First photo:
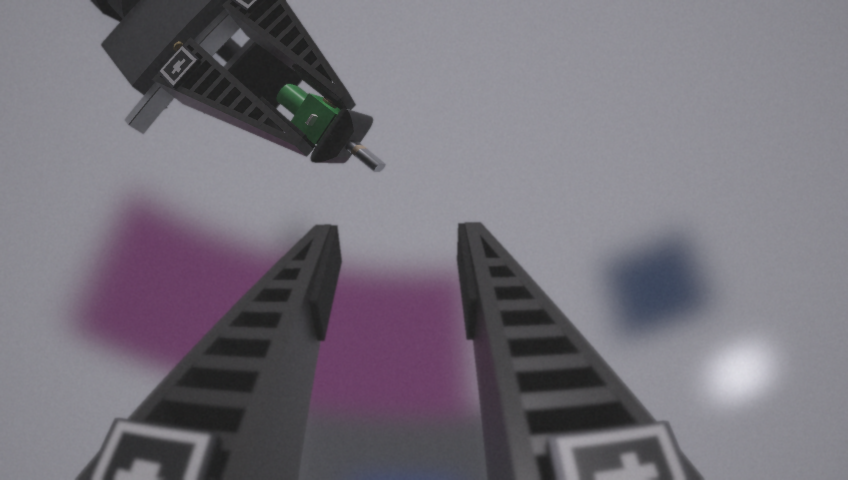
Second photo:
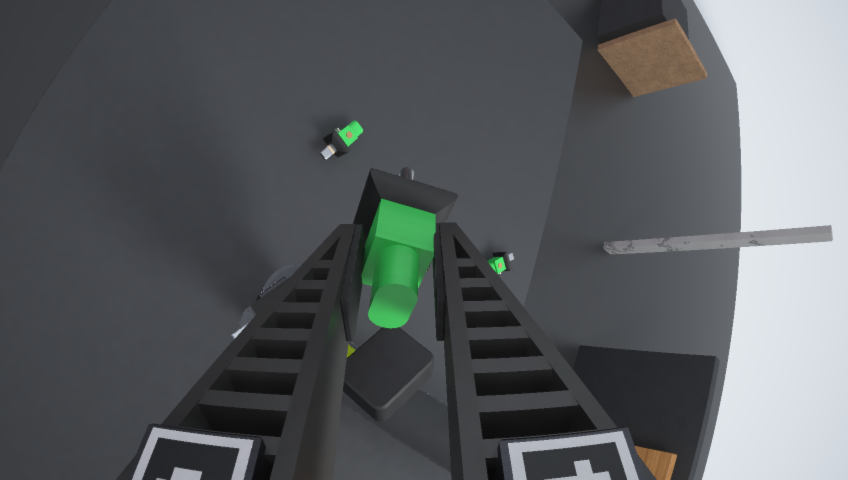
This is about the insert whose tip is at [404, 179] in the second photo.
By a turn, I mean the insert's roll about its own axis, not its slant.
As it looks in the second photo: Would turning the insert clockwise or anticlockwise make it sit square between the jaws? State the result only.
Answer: anticlockwise

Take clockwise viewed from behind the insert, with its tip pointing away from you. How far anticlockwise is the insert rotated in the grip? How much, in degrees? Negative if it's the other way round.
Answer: -20
